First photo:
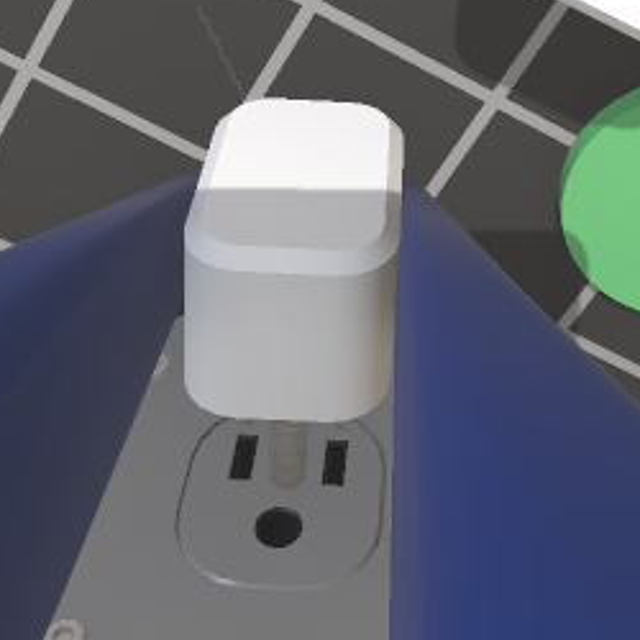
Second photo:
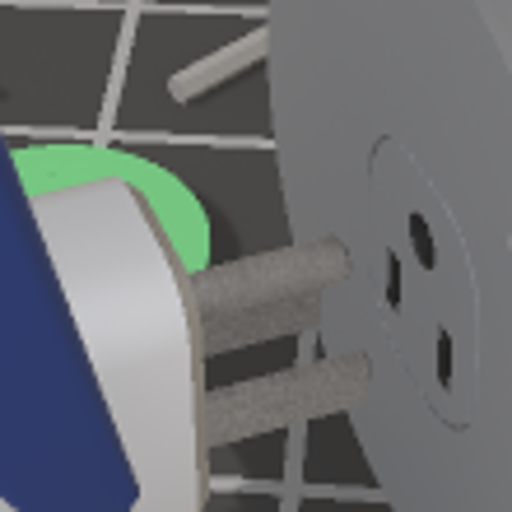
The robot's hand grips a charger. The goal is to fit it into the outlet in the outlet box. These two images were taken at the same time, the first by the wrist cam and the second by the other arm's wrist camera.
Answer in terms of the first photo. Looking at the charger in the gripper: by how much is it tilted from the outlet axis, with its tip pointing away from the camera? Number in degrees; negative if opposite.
0
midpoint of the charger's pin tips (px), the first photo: (292, 441)
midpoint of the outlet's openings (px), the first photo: (284, 489)
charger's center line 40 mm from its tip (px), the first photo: (301, 186)
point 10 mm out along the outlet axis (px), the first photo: (286, 432)
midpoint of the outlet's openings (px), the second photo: (420, 283)
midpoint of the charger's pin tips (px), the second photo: (343, 299)
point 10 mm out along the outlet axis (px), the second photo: (331, 307)
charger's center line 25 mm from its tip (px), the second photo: (114, 361)
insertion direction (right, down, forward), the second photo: [0.95, -0.23, 0.22]
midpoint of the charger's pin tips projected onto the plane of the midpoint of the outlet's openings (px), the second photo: (416, 280)
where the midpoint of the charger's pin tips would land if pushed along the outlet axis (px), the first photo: (290, 489)
